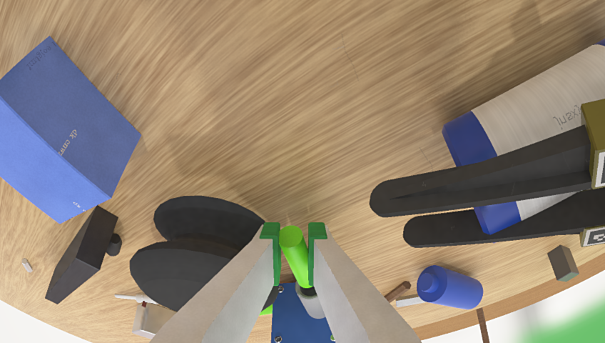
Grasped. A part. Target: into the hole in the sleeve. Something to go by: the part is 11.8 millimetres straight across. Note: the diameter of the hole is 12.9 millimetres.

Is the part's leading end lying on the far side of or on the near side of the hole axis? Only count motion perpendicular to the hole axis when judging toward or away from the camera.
far side
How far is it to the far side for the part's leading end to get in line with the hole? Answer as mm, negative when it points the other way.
-2.5
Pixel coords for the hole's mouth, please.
(310, 285)
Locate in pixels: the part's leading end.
(307, 278)
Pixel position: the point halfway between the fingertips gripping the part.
(294, 245)
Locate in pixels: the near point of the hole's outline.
(313, 294)
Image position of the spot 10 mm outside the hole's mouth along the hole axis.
(307, 278)
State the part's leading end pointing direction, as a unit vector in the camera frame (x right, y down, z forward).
[0.17, 0.67, 0.73]
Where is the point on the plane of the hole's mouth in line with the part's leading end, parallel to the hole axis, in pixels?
(308, 281)
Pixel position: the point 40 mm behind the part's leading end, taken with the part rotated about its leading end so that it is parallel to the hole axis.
(293, 246)
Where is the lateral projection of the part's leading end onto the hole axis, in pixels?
(308, 282)
